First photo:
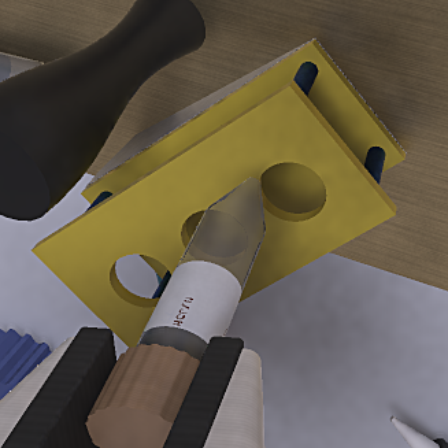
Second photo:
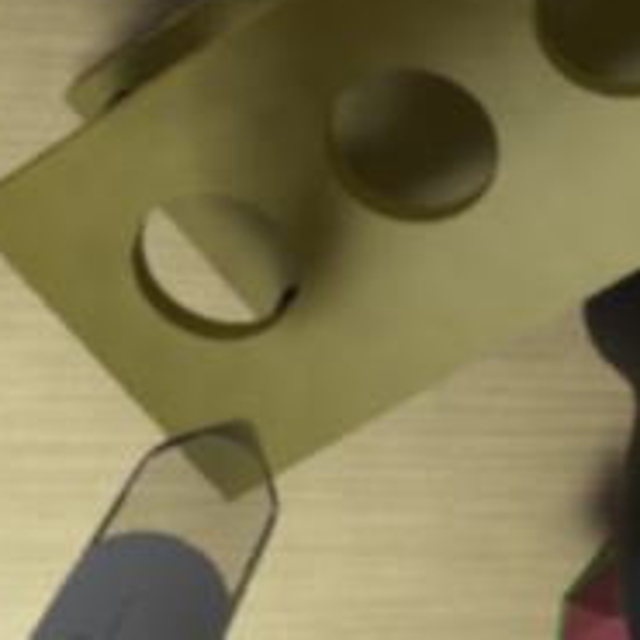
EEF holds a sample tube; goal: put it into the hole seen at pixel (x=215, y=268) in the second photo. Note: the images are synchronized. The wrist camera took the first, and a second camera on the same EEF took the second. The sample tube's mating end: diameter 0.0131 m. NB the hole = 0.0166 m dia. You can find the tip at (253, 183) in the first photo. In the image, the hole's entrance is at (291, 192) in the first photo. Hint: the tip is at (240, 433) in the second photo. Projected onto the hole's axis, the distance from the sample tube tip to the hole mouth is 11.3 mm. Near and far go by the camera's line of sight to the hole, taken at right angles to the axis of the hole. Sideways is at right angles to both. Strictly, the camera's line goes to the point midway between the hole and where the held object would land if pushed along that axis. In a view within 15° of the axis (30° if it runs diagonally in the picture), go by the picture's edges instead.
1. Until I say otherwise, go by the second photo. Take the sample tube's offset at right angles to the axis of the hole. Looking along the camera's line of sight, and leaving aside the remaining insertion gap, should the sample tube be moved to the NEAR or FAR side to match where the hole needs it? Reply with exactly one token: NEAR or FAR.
NEAR
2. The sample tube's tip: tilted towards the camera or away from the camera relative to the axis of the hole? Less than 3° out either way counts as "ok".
Away
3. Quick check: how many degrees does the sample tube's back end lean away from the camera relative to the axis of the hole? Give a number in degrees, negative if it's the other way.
-10
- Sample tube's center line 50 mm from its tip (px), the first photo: (149, 413)
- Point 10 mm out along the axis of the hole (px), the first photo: (281, 219)
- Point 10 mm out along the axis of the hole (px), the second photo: (180, 330)
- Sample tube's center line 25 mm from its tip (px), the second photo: (152, 596)
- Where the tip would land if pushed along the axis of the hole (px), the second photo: (275, 358)
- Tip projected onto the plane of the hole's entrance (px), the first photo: (267, 154)
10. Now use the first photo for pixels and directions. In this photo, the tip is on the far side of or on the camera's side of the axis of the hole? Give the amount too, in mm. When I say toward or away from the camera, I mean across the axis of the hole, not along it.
Camera's side, 7.2 mm
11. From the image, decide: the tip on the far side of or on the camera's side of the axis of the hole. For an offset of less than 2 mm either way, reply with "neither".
Camera's side
